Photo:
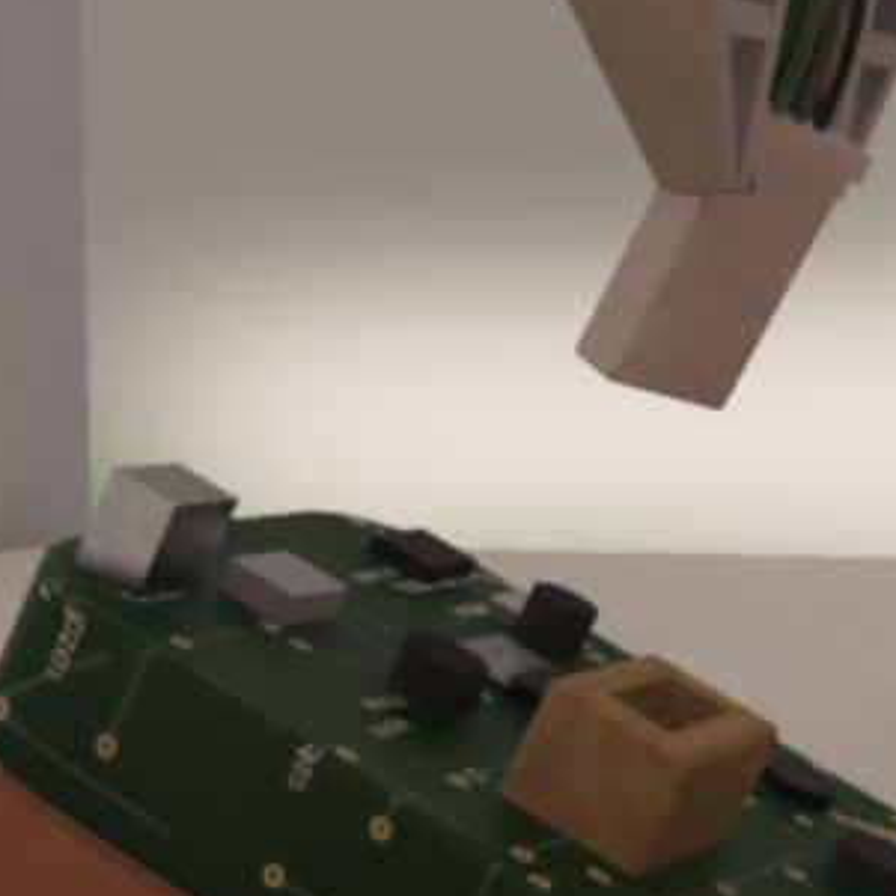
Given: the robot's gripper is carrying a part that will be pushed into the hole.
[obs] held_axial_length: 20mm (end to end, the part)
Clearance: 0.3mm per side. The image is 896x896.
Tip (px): (648, 382)
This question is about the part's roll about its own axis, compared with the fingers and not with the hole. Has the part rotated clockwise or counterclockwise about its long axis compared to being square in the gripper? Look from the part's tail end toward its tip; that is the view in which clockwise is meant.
Clockwise
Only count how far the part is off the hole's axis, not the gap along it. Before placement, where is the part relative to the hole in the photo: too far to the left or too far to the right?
It's too far to the left.
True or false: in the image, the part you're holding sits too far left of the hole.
True
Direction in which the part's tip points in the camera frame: [-0.46, 0.85, 0.26]
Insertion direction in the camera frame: [-0.42, 0.88, 0.22]
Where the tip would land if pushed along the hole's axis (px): (524, 647)
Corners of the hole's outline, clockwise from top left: (606, 693), (671, 676), (733, 712), (671, 732)
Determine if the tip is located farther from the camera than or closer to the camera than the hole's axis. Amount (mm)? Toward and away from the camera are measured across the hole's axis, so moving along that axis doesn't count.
Closer, 3.1 mm
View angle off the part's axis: 78°
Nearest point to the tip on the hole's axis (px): (796, 444)
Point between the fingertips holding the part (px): (755, 196)
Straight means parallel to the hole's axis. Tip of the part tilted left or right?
Left
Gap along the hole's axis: 19.9 mm
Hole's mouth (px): (671, 703)
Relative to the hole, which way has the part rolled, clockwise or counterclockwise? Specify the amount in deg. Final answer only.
Clockwise, 25°
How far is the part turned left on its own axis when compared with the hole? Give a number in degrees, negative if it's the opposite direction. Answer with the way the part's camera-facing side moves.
25
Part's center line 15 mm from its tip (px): (754, 181)
